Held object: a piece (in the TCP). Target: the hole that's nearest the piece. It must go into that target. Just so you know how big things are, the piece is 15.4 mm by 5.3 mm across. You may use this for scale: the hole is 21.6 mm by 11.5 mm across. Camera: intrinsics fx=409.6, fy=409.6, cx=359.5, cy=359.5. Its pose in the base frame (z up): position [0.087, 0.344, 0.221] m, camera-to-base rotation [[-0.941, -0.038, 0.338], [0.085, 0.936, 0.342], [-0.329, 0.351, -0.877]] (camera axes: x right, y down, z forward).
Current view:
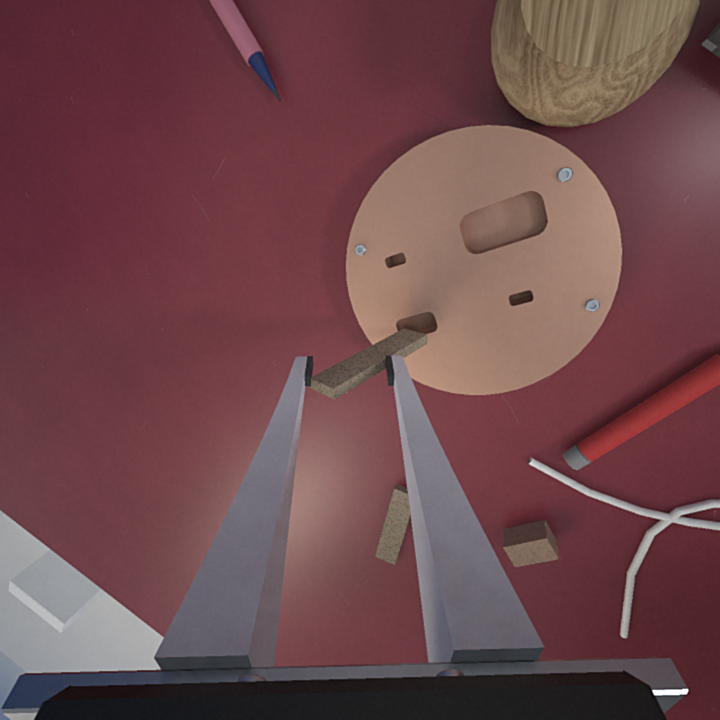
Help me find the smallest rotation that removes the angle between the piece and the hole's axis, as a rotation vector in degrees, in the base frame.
[5, -25, 0]
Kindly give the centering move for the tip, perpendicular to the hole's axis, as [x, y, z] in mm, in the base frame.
[0.1, -4.3, 0.0]
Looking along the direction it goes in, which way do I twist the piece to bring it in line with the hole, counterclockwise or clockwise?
Twist it 20° counterclockwise.
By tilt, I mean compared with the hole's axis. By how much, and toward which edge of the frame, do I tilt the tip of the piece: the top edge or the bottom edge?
7° toward the bottom edge
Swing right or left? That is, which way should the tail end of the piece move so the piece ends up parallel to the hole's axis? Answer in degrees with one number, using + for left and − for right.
-24
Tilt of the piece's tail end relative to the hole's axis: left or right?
left
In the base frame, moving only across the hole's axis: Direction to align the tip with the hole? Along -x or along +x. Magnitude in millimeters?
+x, 0.1 mm
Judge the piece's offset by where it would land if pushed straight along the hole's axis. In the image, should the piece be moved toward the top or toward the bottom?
Top
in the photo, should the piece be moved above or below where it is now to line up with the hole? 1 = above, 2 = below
1
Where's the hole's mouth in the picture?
(416, 325)
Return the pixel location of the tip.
(415, 336)
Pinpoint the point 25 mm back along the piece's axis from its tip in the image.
(384, 353)
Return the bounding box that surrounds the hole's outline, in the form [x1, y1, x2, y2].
[394, 310, 439, 340]
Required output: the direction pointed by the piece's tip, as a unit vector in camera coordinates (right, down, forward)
[0.68, -0.37, 0.63]
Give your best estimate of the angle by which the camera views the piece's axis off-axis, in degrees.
43 deg
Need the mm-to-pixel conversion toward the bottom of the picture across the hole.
1.8
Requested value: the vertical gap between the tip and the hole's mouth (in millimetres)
4.4 mm
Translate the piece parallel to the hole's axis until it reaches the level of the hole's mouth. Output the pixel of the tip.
(416, 333)
